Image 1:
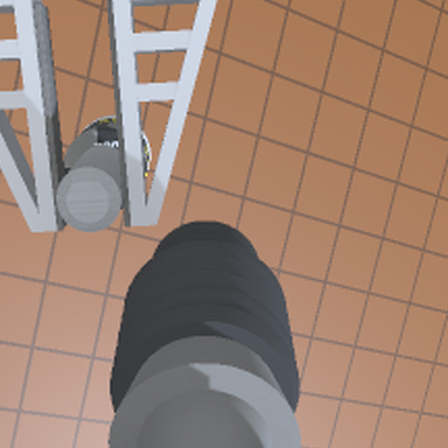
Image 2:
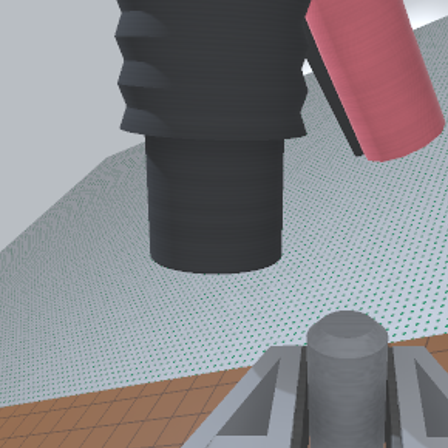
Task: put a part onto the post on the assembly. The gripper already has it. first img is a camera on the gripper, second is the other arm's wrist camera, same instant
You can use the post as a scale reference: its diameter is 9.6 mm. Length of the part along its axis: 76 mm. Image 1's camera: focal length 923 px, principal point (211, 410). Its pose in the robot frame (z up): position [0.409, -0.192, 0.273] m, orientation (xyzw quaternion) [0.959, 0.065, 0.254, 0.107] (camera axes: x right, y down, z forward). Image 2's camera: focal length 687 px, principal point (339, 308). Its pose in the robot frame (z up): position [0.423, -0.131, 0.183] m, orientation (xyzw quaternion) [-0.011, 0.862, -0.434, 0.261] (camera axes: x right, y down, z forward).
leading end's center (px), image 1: (205, 272)
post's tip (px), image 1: (87, 201)
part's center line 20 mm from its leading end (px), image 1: (205, 332)
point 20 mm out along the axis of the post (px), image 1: (75, 225)
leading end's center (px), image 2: (217, 256)
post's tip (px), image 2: (347, 323)
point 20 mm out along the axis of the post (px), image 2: (347, 153)
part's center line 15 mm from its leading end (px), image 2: (215, 134)
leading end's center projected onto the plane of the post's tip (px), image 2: (219, 280)
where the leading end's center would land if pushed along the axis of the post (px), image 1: (204, 267)
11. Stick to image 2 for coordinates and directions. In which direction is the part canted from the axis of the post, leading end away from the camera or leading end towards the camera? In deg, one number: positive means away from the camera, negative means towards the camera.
-9
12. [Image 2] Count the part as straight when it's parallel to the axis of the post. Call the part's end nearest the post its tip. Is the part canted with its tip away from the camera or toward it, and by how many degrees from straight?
Tip toward the camera, 9°
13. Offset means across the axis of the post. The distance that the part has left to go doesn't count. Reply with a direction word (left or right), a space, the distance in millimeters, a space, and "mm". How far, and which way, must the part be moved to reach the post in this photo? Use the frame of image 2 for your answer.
right 15.2 mm
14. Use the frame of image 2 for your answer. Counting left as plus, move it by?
-15.2 mm
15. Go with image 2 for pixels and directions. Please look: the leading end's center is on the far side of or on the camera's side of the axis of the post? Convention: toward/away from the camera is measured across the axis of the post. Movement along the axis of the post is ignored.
far side
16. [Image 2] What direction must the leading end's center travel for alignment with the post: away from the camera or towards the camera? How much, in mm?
12.6 mm towards
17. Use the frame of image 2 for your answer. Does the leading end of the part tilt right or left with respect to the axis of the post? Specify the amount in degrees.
4° left
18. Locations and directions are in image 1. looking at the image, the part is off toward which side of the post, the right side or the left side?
the right side
